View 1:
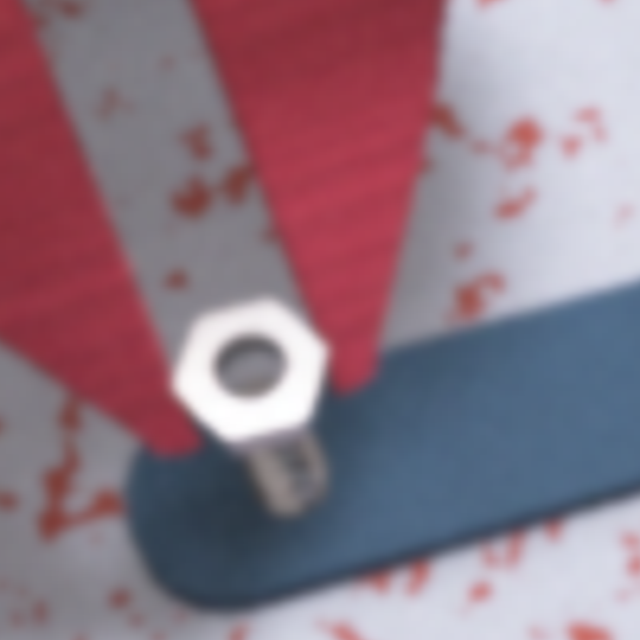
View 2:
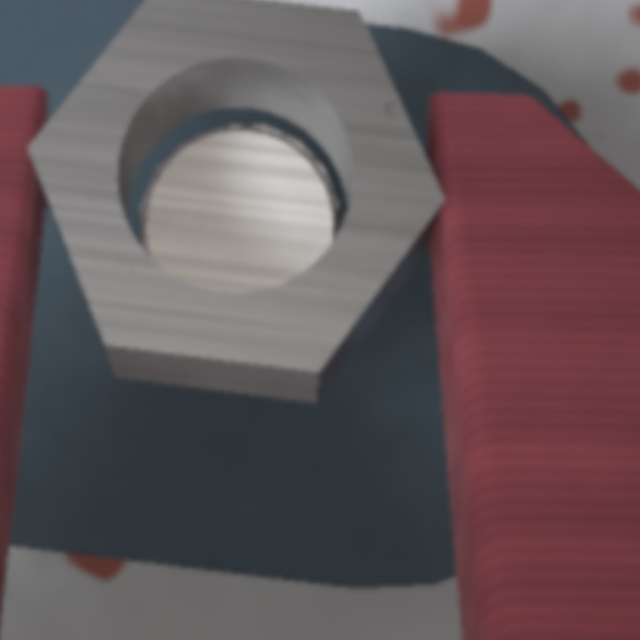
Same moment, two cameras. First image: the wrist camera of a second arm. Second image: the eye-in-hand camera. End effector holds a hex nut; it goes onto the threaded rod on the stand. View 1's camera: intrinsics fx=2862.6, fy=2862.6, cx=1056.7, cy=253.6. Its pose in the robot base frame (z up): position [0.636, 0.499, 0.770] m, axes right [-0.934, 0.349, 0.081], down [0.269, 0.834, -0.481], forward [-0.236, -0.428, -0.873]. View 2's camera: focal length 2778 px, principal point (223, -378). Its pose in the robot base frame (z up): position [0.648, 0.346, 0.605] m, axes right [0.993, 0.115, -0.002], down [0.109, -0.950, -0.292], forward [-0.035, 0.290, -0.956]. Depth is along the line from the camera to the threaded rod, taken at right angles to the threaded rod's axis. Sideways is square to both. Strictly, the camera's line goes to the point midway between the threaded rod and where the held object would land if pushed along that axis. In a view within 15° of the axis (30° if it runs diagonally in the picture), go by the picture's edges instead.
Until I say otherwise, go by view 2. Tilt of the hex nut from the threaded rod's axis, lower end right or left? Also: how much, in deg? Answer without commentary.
right, 1°

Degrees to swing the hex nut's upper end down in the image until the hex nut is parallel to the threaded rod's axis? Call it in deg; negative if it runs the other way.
+8

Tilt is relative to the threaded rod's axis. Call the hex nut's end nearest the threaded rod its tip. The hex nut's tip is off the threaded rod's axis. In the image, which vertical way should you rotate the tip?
Up

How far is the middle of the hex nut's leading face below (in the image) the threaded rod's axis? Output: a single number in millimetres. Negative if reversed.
0
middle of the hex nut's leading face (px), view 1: (257, 390)
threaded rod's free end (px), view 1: (262, 407)
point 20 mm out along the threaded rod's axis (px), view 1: (229, 318)
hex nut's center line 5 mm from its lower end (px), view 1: (252, 373)
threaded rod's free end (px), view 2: (239, 225)
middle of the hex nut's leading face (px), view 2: (237, 216)
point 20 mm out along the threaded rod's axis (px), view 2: (242, 171)
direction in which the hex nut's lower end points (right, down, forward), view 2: [0.02, 0.42, 0.91]
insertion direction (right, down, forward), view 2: [0.00, 0.29, 0.96]
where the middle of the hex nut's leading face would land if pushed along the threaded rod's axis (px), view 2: (237, 225)
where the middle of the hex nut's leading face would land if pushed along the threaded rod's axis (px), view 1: (263, 406)
